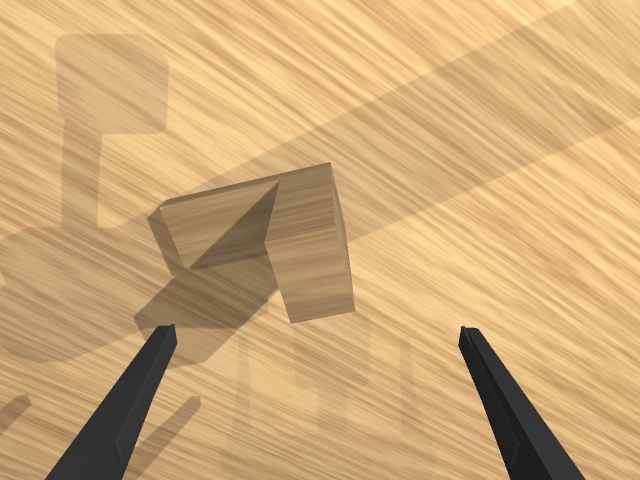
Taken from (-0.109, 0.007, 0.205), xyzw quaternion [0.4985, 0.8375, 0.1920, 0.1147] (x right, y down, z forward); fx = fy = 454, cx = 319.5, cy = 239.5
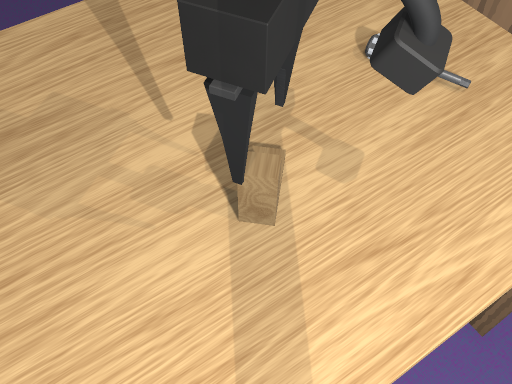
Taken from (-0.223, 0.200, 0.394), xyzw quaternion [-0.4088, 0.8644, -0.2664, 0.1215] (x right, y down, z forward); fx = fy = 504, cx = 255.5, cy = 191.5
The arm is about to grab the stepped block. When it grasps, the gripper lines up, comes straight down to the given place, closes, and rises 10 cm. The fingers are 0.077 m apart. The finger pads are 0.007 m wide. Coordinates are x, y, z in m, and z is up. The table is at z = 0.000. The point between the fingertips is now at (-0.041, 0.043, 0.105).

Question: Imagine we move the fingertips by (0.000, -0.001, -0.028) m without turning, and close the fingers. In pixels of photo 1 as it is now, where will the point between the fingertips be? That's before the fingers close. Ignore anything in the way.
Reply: (315, 279)

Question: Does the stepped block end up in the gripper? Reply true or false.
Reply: false
